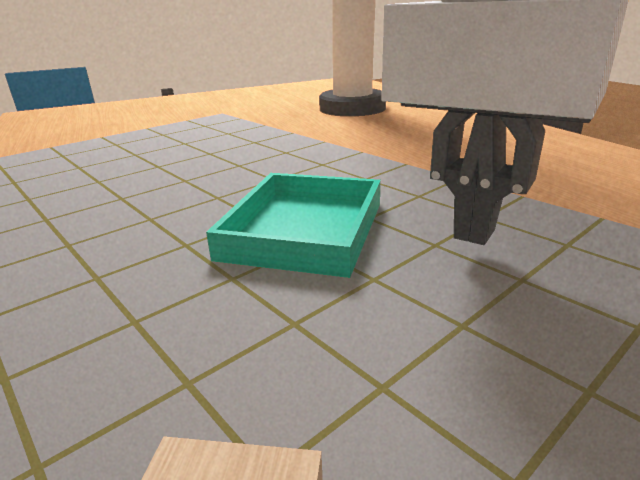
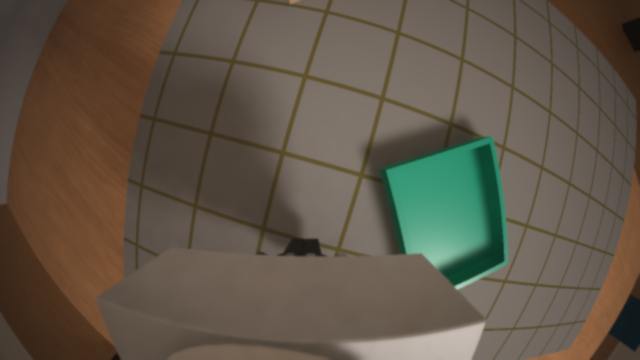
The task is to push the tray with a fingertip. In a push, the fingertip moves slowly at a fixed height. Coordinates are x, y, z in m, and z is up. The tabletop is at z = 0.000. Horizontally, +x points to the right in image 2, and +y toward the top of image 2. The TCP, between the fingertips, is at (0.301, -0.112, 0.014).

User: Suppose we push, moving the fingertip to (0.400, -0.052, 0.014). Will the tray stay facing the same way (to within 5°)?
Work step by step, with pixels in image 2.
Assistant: The push goes from (305, 254) to (456, 161).
In image 2, it goes mostly right.
The center of mass is at (451, 220). Projected to the push's height, it's at (456, 223).
The push's line passes above the center of mass.
Pushing right, above the center of mass, turns it clockwise.
Answer: No.

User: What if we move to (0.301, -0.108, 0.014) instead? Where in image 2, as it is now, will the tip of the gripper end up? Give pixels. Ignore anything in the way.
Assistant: (305, 247)

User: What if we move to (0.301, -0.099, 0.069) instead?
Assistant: (296, 274)

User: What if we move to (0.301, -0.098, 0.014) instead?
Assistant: (304, 232)
